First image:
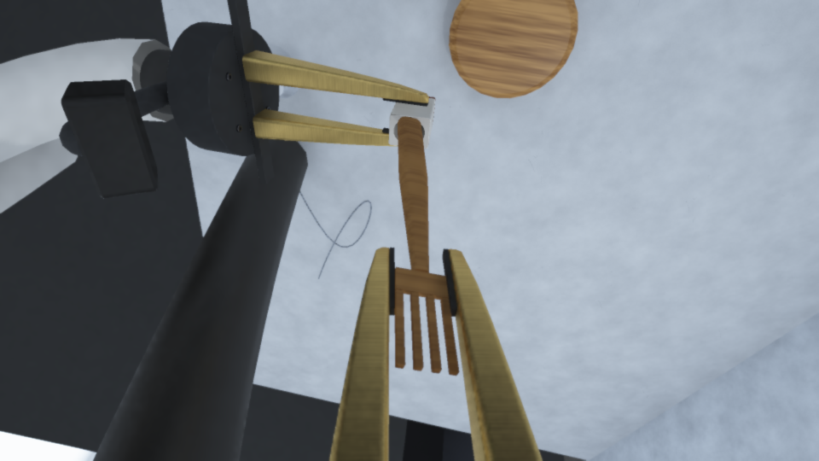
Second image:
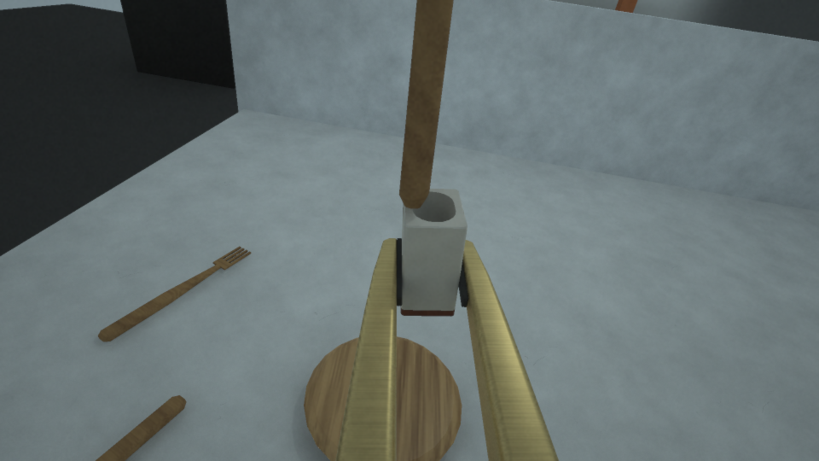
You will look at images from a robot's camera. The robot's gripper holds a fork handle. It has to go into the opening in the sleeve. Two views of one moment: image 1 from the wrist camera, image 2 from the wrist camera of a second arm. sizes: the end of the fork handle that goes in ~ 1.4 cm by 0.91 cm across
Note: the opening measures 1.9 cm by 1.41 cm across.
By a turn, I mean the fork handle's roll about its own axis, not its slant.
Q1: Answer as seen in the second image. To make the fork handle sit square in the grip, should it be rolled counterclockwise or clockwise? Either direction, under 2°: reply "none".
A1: Counterclockwise
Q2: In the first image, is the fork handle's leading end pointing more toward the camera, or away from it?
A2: Away
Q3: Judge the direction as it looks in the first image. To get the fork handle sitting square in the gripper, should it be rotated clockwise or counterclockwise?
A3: Counterclockwise
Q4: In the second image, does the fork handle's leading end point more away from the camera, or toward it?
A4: Away
